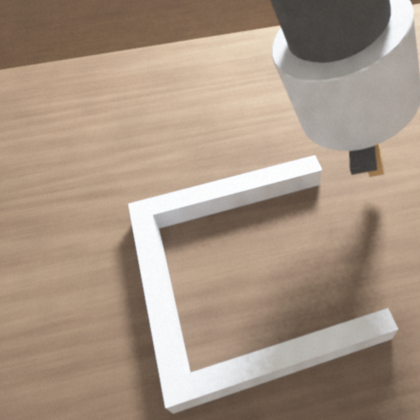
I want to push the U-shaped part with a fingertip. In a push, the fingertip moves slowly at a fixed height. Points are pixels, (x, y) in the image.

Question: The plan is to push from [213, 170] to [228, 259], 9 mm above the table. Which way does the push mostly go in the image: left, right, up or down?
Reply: down

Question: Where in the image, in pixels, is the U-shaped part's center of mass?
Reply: [226, 275]

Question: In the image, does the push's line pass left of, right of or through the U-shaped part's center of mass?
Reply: Through it

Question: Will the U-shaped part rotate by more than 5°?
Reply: No.
